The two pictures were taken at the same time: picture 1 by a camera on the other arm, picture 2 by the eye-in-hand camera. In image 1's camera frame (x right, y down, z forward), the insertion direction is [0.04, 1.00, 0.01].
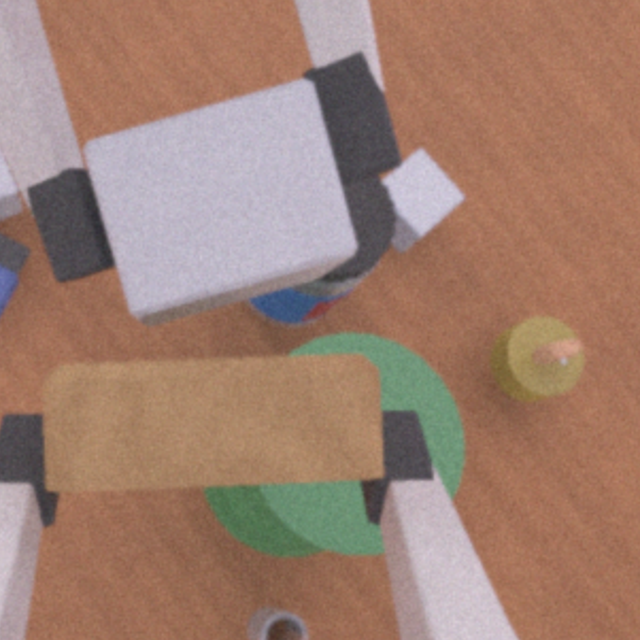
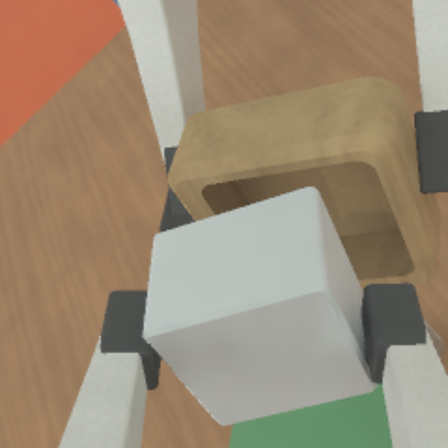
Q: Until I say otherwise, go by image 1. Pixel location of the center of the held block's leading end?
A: [238, 295]
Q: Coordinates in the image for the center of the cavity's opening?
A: [196, 367]
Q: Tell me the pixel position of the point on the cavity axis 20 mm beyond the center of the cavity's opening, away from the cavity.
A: [192, 245]
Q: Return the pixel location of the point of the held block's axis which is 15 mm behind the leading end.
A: [212, 202]
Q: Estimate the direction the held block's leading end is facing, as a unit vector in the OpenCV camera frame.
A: [0.28, 0.96, 0.07]
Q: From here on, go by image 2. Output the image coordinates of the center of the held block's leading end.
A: [263, 264]
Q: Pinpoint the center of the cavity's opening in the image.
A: [311, 232]
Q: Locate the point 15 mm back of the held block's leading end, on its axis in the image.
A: [265, 323]
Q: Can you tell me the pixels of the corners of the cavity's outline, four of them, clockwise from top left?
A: [195, 186], [371, 158], [418, 274], [266, 288]
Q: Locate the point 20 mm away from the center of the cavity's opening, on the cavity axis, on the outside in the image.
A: [296, 313]
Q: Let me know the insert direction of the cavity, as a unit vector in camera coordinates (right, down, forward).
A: [0.17, -0.82, 0.55]
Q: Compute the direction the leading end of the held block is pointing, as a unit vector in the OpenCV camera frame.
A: [-0.03, -0.74, 0.67]
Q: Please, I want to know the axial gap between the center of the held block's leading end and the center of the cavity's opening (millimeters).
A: 10.9
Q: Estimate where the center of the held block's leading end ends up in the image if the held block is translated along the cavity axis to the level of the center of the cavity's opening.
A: [272, 222]
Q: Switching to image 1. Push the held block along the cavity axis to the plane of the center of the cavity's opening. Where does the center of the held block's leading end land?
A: [241, 364]
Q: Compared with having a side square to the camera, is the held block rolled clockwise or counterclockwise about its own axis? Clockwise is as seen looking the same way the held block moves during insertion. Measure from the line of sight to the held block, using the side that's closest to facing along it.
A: Counterclockwise
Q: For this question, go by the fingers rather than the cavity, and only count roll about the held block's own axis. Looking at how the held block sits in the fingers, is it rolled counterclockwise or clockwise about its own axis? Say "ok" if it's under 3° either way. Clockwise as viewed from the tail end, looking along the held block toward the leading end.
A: Counterclockwise
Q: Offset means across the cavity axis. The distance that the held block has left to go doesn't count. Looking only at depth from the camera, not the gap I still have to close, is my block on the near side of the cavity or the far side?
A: It's on the near side.
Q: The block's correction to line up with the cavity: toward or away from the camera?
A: Away
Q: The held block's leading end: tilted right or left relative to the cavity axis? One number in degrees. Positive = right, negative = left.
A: 13.7
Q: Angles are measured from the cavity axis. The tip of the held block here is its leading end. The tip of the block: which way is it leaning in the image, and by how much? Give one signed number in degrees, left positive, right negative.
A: -13.7°
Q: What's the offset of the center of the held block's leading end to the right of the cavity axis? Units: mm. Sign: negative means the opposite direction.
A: 7.1
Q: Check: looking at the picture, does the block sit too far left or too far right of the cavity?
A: Too far right
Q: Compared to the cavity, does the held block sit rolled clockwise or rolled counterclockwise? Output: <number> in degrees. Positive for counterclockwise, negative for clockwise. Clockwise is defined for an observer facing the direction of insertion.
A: -1.2
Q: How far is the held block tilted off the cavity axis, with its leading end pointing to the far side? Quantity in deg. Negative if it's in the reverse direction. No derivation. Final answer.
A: 4.1
